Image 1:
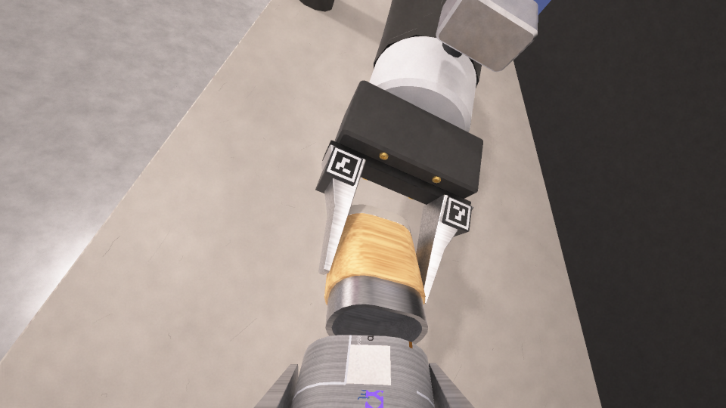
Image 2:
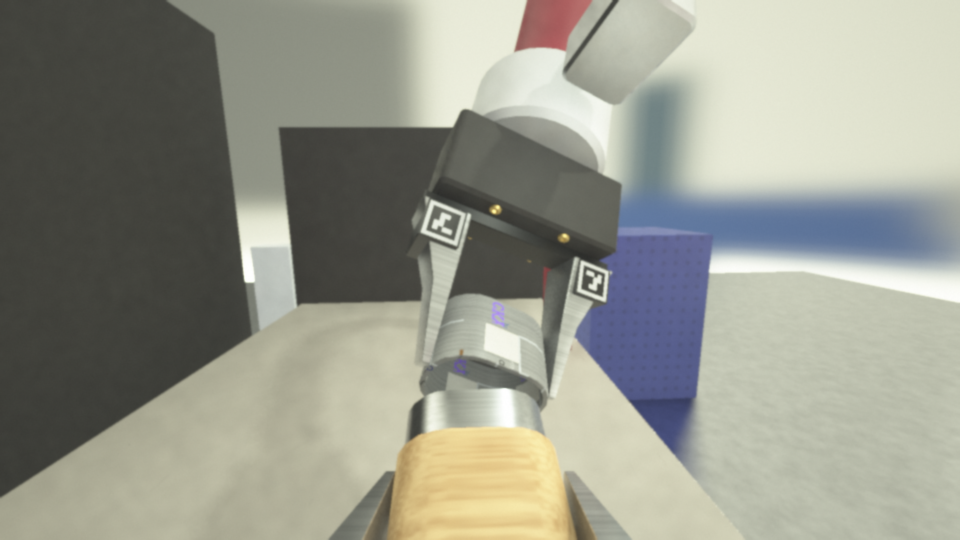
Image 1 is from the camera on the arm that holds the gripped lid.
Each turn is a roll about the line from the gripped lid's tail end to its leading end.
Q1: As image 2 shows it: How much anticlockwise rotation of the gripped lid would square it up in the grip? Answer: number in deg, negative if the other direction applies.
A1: 3
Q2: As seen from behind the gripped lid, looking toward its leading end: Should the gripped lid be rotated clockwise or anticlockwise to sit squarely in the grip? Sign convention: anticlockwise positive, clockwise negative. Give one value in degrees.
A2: -3
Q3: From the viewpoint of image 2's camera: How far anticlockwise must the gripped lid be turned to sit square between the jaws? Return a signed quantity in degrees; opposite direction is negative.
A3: 3
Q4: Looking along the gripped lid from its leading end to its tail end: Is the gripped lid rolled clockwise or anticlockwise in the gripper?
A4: Clockwise
